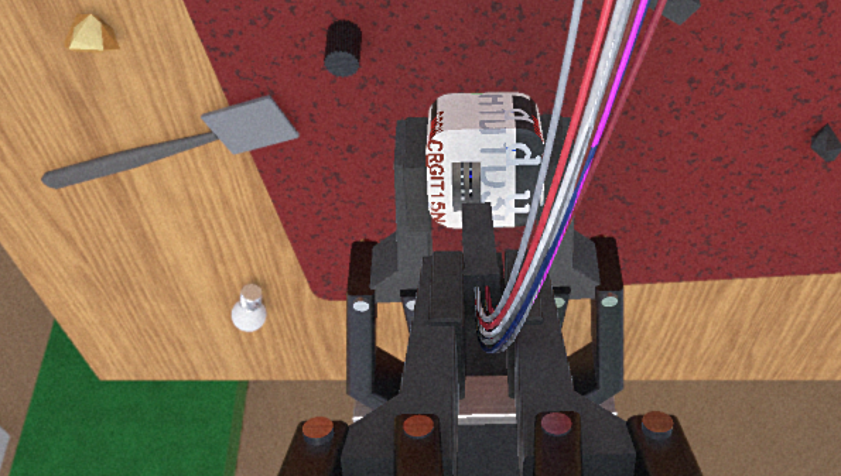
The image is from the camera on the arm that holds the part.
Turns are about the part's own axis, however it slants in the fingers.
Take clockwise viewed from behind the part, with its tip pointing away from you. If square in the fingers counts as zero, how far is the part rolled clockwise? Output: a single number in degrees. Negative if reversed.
0
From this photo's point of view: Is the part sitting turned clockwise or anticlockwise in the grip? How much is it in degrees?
0°
